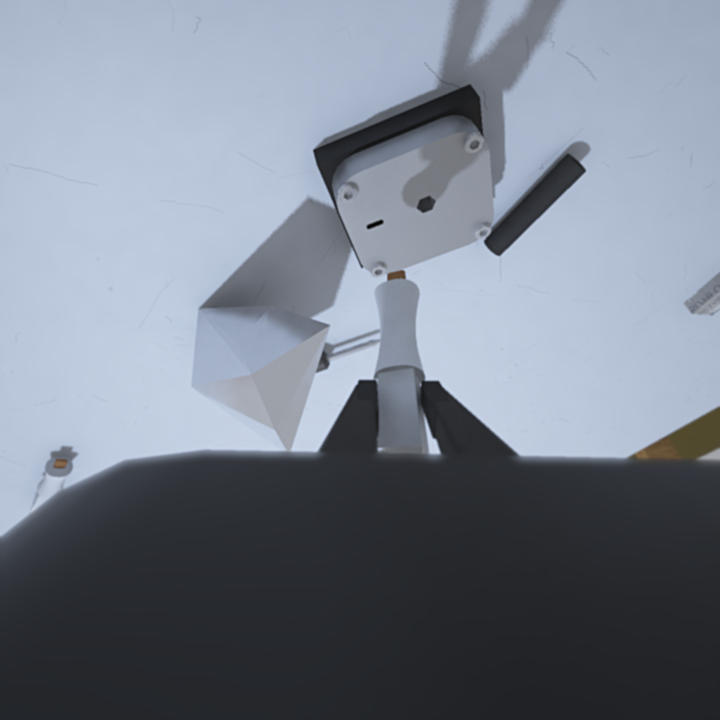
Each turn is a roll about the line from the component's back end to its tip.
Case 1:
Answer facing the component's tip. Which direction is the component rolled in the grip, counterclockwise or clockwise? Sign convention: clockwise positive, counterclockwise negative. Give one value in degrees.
18
